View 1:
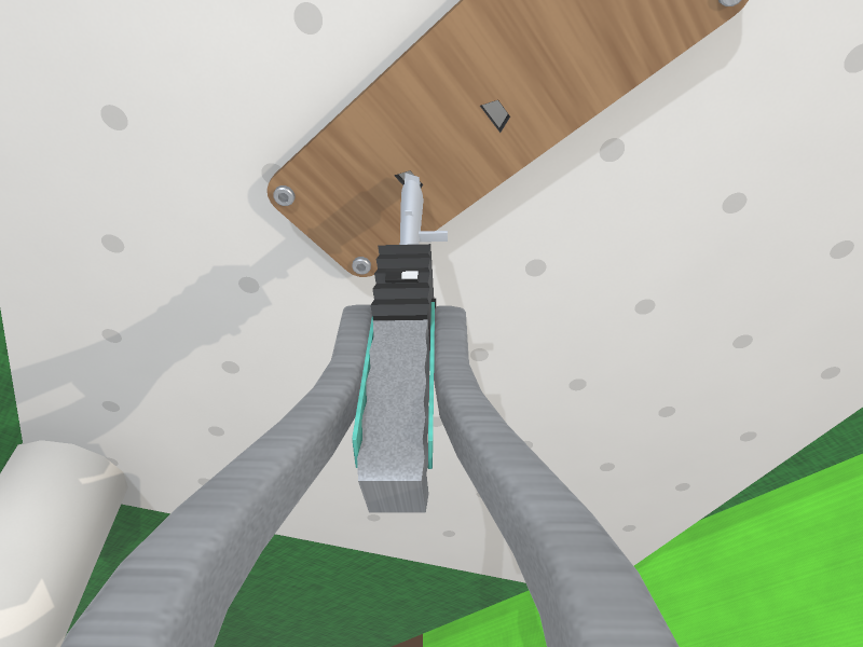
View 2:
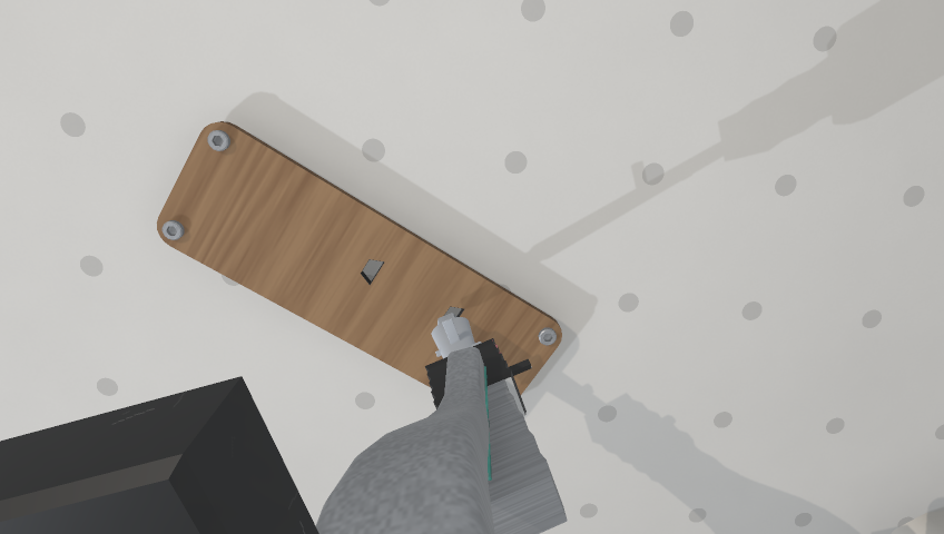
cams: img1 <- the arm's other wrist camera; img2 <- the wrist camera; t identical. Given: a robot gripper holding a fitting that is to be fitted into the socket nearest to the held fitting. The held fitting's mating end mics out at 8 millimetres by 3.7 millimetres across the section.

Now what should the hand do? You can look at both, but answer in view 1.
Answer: Swing the fitting's back end 8° towards the camera, pivoting on its tip. Roll it 37° counterclockwise, as seen from its back end. Move the fitting 0.7 mm left and 1.3 mm away from the camera. Then guide it straight in.
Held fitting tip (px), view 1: (413, 184)
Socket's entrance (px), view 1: (410, 182)
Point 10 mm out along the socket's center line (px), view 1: (409, 199)
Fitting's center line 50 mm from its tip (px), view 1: (404, 322)
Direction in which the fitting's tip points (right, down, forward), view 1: [0.01, -0.76, 0.65]
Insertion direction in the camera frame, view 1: [0.01, -0.65, 0.76]
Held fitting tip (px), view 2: (447, 320)
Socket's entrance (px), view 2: (451, 316)
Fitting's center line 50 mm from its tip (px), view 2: (477, 399)
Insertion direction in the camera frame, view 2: [-0.04, -0.32, 0.95]
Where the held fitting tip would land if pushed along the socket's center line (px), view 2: (447, 315)
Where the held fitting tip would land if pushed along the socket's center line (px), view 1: (413, 178)
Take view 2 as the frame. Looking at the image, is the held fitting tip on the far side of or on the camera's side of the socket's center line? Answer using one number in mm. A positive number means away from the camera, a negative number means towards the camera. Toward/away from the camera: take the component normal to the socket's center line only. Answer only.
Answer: -0.5
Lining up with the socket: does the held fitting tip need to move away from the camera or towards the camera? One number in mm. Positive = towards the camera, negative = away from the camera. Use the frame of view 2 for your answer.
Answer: -0.5
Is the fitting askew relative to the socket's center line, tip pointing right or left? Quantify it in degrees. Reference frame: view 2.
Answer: Left, 8°
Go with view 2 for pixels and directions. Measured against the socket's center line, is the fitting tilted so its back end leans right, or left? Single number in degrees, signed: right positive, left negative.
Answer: 8
